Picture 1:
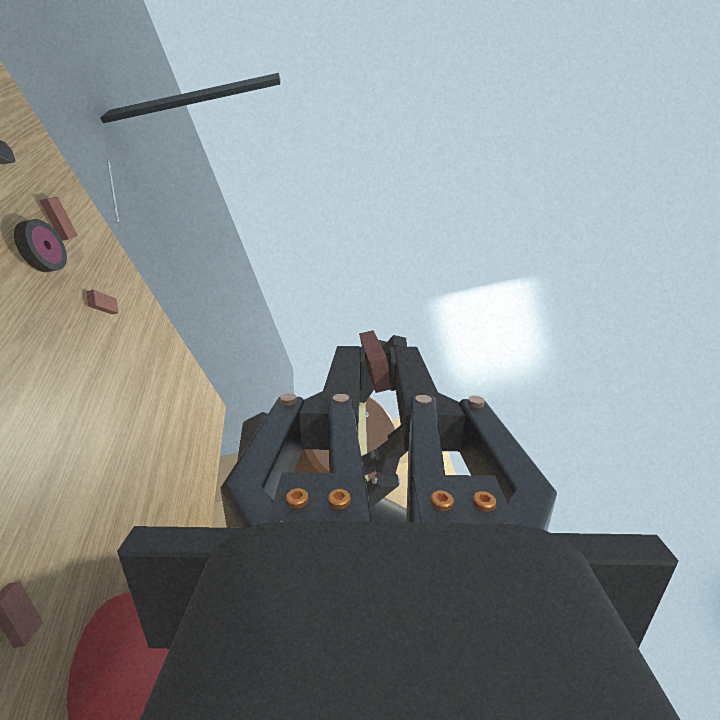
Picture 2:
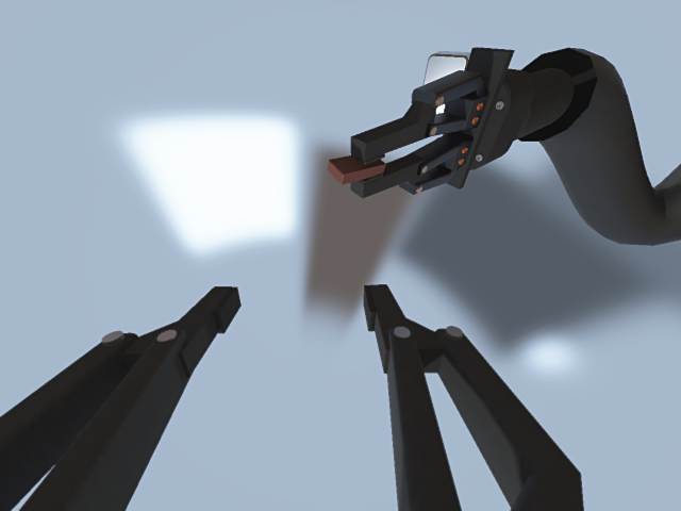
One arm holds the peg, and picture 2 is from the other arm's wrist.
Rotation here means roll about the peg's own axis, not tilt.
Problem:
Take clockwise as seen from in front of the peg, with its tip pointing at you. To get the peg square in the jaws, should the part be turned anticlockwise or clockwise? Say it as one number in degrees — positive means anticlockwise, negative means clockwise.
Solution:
12

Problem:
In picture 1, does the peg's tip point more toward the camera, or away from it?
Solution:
away

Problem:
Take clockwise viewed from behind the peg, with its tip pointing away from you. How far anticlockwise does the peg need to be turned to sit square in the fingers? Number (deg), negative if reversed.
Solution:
-12
